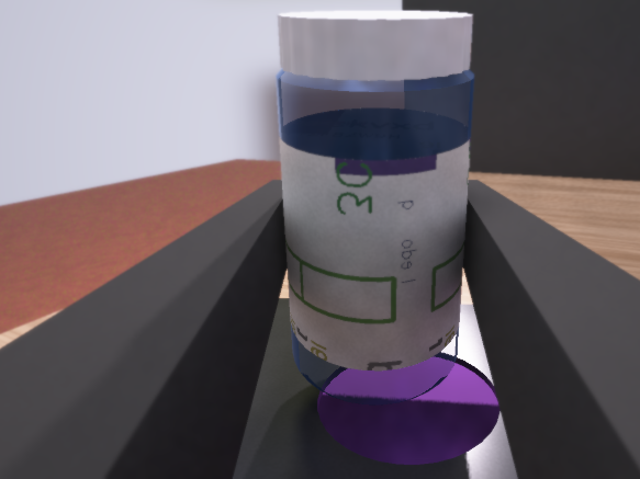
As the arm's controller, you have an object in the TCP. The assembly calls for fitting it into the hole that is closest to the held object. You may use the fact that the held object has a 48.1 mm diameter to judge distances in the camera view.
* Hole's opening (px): (407, 395)
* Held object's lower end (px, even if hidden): (375, 344)
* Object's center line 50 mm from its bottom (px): (375, 186)
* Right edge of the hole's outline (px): (497, 393)
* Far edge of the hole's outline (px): (403, 347)
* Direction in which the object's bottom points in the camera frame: [0.00, 0.96, 0.29]
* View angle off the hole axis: 56°
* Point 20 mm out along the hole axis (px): (405, 326)
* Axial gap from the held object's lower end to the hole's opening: 9.5 mm
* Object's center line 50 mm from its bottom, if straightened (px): (369, 177)
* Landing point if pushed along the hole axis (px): (376, 374)

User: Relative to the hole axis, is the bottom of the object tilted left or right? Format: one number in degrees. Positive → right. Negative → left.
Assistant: -2

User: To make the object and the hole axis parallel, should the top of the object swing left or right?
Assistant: Left

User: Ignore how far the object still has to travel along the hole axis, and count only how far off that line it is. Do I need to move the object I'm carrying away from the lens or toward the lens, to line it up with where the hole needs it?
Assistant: I need to move it toward the lens.

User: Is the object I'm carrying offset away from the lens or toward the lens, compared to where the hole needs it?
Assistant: It's offset away from the lens.

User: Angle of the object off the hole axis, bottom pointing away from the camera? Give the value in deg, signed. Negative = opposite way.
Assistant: +11

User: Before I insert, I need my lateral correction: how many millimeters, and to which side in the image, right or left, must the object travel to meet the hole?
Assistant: 8.8 mm, right
